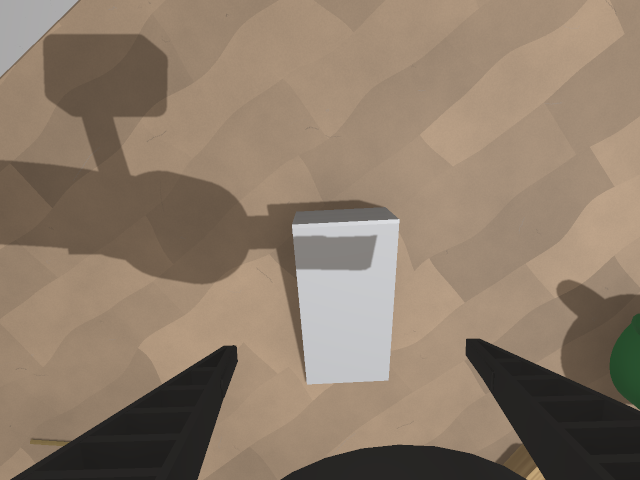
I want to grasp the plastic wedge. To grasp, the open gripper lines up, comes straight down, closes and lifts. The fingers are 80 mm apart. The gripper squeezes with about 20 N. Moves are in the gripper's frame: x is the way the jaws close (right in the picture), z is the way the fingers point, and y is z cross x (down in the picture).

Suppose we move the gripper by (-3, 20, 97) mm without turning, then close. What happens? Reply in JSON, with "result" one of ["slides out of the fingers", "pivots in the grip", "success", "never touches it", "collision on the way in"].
{"result": "success"}
